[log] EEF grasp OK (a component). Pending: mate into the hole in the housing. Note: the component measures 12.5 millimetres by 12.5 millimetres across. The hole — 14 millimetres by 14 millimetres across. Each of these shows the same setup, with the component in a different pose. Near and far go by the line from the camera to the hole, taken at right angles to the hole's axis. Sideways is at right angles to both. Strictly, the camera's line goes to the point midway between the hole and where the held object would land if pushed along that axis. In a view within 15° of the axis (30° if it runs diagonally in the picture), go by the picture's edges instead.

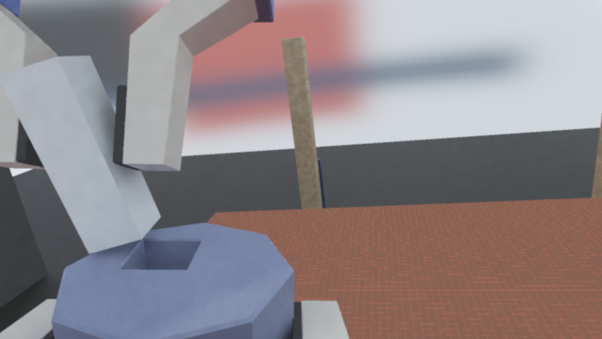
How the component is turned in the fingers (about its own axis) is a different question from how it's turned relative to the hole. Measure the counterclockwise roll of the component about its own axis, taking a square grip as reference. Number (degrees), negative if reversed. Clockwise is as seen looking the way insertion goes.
0
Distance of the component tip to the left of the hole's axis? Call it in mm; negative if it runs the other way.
+7.2
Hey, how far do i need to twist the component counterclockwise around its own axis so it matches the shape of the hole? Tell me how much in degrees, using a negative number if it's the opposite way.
+1
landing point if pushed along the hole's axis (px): [128, 244]

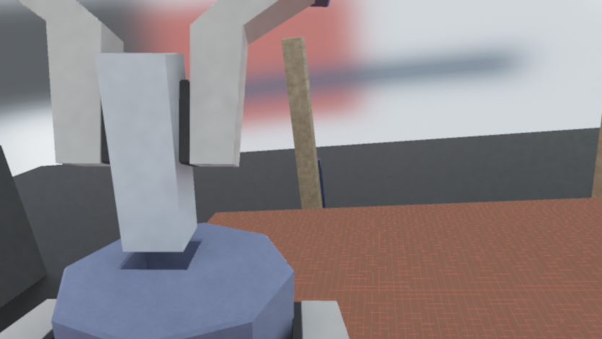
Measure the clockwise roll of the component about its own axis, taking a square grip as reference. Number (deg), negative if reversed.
+2
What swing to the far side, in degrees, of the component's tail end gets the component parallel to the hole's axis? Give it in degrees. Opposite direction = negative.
0
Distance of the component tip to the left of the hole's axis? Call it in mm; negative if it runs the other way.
-0.1
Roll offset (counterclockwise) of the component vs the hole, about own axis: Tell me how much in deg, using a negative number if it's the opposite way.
0
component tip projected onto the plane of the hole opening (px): [163, 252]

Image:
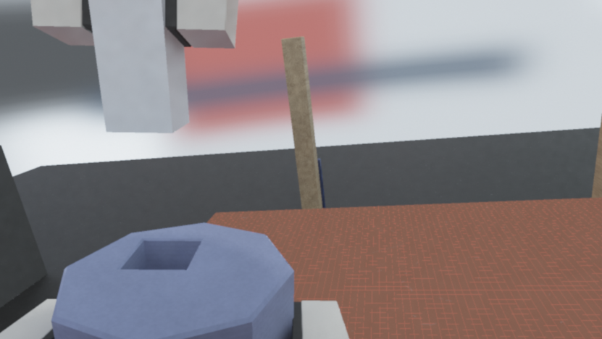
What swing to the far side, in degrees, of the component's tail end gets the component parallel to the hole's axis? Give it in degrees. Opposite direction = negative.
0
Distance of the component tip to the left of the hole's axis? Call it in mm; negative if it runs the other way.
0.0
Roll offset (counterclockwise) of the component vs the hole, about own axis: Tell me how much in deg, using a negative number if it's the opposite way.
0
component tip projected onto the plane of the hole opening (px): [163, 252]

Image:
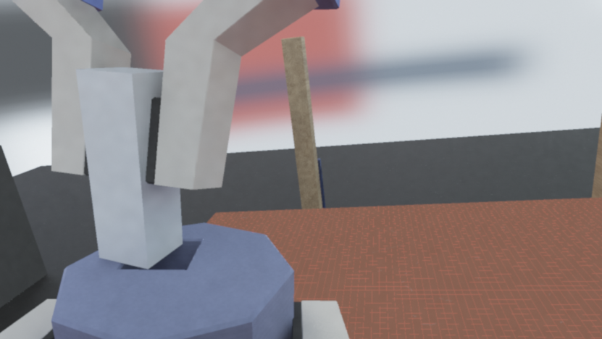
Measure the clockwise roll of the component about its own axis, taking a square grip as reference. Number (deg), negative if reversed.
0
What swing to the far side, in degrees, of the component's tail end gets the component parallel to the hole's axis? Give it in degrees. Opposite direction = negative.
+1
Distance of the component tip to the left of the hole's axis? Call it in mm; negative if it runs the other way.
+4.3
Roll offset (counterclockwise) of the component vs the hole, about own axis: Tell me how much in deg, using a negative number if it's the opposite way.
-19
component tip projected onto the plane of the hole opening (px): [143, 251]

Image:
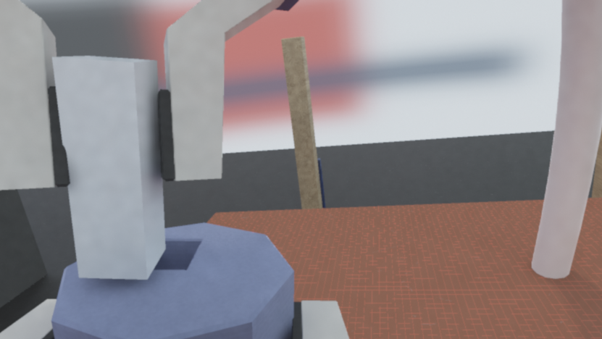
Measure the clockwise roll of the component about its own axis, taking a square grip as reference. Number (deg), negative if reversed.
+19
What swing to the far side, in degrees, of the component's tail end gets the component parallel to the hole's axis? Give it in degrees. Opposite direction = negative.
+1
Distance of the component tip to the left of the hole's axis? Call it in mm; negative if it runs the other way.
+7.7
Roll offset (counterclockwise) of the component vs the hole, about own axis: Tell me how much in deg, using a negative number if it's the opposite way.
+2
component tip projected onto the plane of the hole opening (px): [127, 273]

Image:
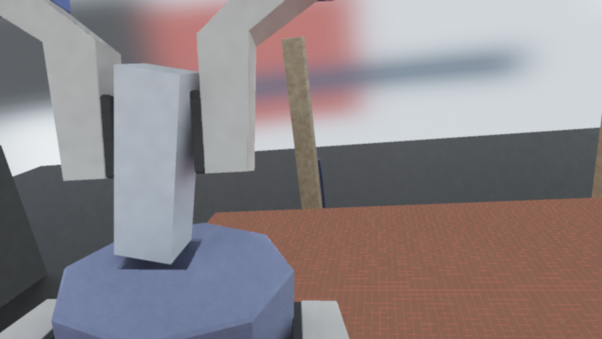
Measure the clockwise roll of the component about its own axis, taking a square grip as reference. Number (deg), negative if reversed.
+6
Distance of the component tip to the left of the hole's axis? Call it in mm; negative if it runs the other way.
+1.6
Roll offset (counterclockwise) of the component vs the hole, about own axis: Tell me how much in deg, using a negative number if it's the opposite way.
-6
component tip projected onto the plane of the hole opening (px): [155, 250]

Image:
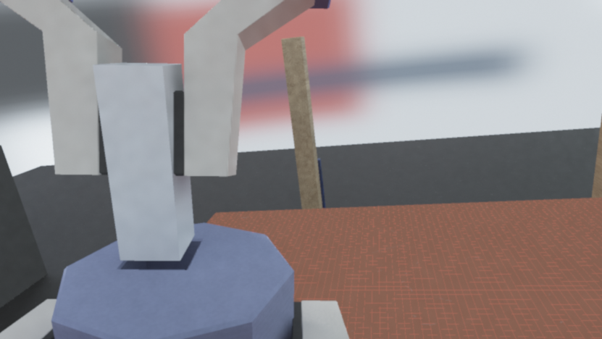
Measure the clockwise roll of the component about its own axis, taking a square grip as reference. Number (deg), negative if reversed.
0
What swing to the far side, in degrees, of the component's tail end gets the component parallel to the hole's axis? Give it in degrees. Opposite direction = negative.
0
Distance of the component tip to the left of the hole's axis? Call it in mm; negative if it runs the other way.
+0.6
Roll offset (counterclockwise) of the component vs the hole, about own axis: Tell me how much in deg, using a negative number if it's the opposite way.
0
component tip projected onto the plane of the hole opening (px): [160, 252]
